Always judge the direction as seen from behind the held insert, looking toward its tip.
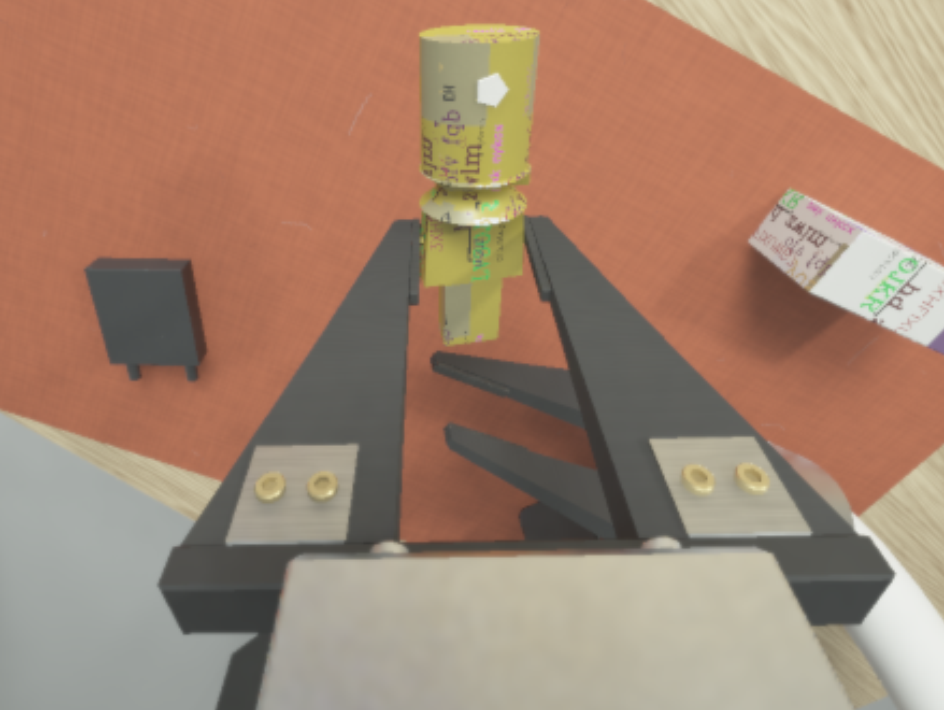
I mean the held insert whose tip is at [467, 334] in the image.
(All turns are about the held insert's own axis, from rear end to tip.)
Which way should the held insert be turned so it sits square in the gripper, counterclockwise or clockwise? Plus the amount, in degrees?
12 degrees clockwise
